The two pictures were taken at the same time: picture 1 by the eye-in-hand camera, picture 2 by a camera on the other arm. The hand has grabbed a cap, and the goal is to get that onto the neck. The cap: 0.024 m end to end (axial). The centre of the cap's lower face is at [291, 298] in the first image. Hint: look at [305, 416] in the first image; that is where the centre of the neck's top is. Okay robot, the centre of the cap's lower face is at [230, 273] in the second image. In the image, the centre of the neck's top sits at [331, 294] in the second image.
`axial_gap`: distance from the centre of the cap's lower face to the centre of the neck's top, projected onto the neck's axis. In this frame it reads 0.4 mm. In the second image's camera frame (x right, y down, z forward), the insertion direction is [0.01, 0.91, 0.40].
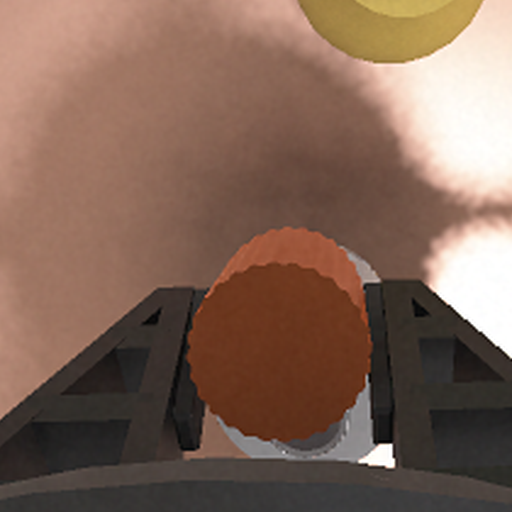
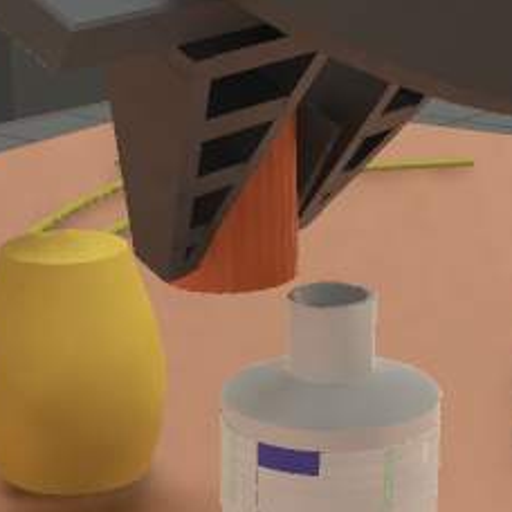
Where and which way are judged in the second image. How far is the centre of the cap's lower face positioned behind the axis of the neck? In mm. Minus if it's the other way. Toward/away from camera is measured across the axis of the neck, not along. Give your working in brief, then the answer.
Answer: The second image: leading end at [230, 273], neck at [331, 294]
The first image: leading end at [291, 298], neck at [305, 416]
Let g be the gap along the axis, d the offset away from the second image's camera, and s the offset to the right in the second image
s ≈ -14.4 mm
In the second image it looks 2.8 mm out along the axis: 0.96 g + 0.29 d + 0.01 s = 2.8
In the first image it looks -2.7 mm across the axis (right is positive): 0.76 d + 0.65 s = -2.7
Solving: g = 0.4 mm, d = 8.8 mm
Final answer: 8.8

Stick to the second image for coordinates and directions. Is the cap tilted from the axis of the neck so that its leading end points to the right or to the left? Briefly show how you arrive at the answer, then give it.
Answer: Leading end at [230, 273]
10 mm back along its center line: [227, 205]
If it were straight, that would be at [229, 205]
The difference has a component of 1.8 px to the left
At about 7.05 px/mm, that's 1.8 / 7.05 = 0.3 mm
Its tail end leans asin(0.3 / 10) = 2° that way, so its leading end points to the right
Final answer: Right
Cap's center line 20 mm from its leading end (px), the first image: [281, 342]
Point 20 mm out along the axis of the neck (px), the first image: [301, 487]
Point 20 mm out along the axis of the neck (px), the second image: [333, 151]
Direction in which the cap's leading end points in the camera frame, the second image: [0.04, 0.91, 0.40]
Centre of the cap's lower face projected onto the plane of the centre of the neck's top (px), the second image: [230, 276]
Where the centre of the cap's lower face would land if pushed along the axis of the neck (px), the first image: [291, 297]
